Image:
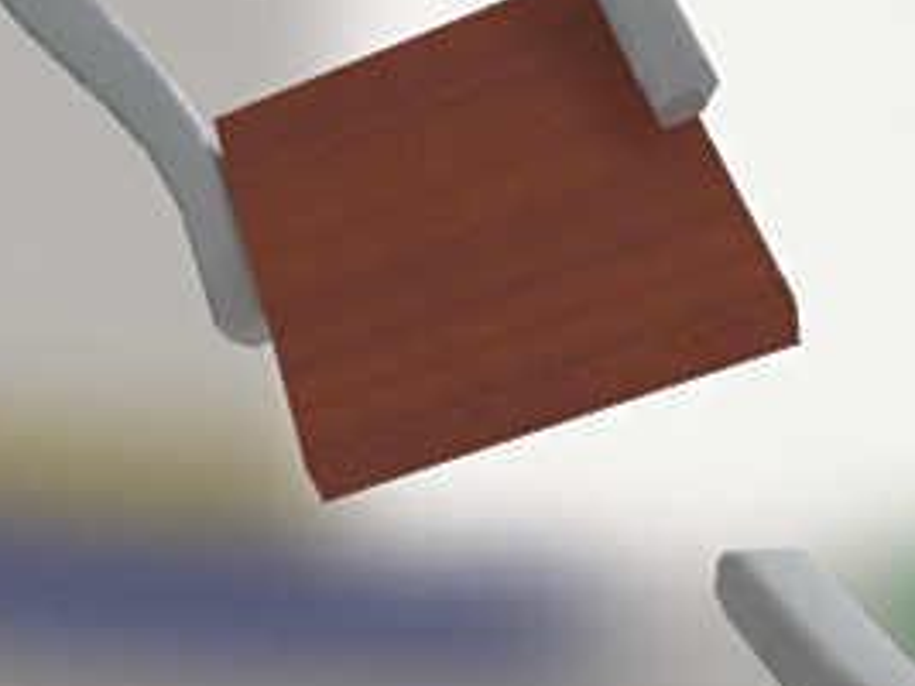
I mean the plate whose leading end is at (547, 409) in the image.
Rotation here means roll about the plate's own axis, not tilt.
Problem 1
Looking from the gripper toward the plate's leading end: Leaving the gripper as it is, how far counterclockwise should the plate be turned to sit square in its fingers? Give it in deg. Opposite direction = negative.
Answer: -12
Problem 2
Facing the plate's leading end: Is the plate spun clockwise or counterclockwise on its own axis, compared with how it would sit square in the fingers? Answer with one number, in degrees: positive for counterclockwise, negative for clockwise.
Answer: -12
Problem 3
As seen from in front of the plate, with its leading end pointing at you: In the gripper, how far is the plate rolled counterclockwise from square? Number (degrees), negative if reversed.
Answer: -12
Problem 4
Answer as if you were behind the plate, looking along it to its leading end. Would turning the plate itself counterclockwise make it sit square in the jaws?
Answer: No
